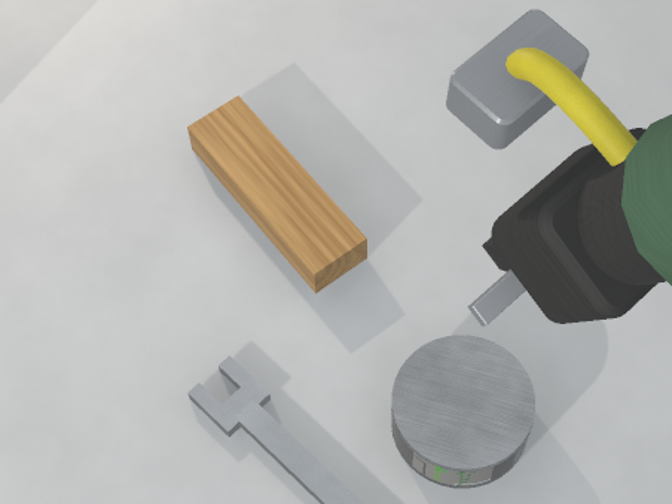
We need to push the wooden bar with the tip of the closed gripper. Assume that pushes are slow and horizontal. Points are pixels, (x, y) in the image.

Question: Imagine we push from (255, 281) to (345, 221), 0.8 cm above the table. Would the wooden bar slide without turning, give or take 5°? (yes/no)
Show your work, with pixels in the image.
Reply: In the image, it goes mostly right.
The center of mass is at (276, 191).
The push's line passes below the center of mass.
Pushing right, below the center of mass, turns it counterclockwise.
Answer: no
